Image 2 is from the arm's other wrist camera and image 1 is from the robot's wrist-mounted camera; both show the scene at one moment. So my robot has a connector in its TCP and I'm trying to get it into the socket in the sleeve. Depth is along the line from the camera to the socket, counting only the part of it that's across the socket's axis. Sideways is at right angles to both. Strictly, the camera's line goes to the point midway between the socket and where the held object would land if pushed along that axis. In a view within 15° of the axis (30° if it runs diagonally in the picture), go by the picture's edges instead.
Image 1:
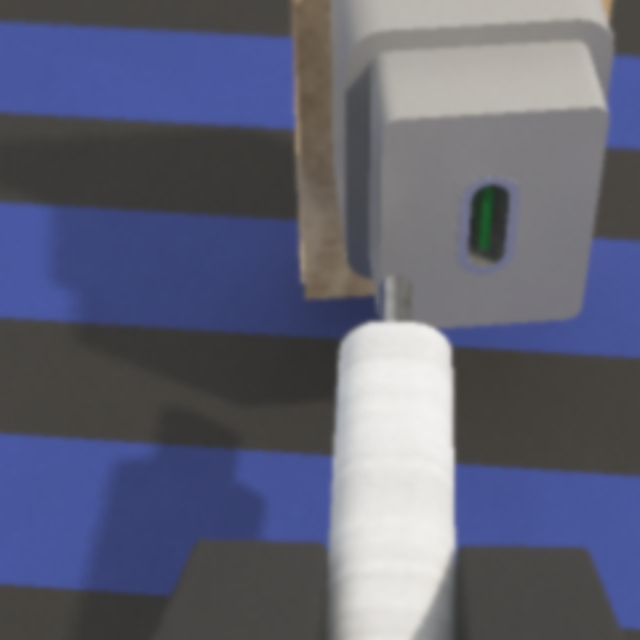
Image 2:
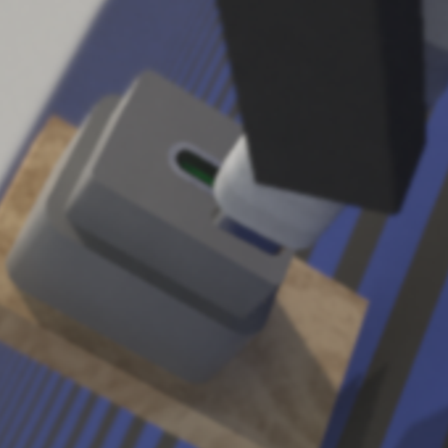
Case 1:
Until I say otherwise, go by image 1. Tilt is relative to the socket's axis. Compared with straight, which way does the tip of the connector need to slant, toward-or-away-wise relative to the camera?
Toward the camera

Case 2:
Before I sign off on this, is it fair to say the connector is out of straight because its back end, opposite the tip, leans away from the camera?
No

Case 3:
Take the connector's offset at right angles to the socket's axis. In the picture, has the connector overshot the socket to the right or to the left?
It has overshot to the left.

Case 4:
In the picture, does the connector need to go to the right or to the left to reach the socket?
It needs to go to the right.

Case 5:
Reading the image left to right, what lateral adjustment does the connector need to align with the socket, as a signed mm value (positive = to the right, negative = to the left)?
+8.4 mm

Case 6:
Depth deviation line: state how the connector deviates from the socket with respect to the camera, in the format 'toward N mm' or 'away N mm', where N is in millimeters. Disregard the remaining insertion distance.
away 3.5 mm

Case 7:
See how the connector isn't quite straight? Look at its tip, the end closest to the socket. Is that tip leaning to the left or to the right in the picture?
Right

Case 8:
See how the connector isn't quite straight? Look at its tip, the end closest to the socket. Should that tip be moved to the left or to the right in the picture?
Left

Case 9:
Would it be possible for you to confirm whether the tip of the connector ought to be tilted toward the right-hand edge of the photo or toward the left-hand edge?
It ought to be tilted toward the left-hand edge.
